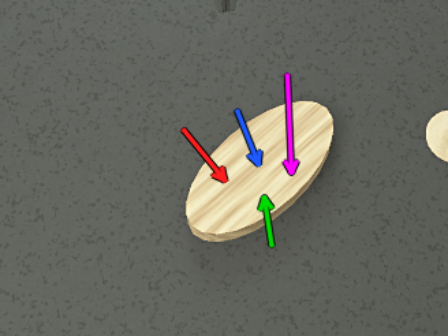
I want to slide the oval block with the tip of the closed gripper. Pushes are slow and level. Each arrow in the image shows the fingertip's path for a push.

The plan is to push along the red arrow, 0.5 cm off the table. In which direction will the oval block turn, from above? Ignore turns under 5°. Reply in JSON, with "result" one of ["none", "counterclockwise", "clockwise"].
{"result": "counterclockwise"}
